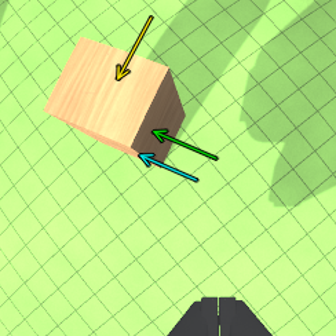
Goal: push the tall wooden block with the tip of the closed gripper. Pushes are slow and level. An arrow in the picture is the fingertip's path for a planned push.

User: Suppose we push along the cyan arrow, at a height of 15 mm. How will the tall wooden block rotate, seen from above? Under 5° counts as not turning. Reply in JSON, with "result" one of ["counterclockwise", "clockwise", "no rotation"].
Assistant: {"result": "clockwise"}
